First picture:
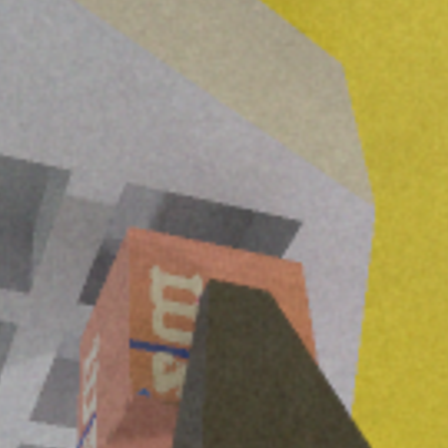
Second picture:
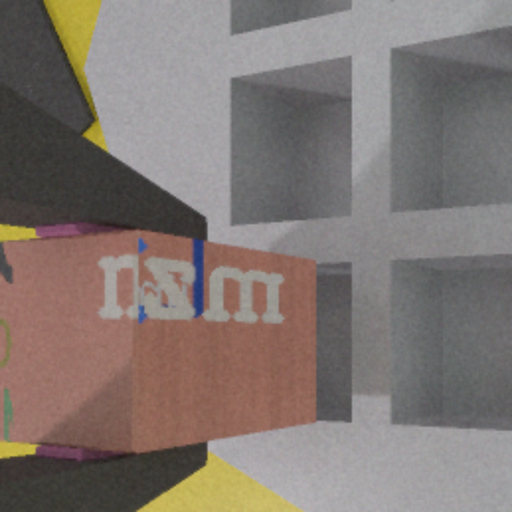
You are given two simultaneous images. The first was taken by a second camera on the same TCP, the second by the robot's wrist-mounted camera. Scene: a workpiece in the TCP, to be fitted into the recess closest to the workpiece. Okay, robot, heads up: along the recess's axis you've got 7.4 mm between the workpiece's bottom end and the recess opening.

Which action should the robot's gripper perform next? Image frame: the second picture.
It's lined up and straight, so guide it straight in.
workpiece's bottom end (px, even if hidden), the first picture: (186, 300)
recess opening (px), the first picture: (185, 264)
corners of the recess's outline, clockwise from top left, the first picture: (126, 182), (304, 221), (235, 333), (76, 303)
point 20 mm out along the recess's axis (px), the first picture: (191, 366)
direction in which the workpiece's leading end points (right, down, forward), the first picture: [0.00, -0.76, 0.65]
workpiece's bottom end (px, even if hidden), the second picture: (255, 341)
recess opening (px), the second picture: (289, 342)
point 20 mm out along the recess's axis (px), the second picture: (185, 342)
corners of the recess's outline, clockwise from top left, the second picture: (230, 268), (352, 261), (352, 422), (230, 416)
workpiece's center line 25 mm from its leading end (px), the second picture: (96, 341)
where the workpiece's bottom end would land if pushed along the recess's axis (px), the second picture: (289, 341)
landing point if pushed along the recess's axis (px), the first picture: (184, 264)
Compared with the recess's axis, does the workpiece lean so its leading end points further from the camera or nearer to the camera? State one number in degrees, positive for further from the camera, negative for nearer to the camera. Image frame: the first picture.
0
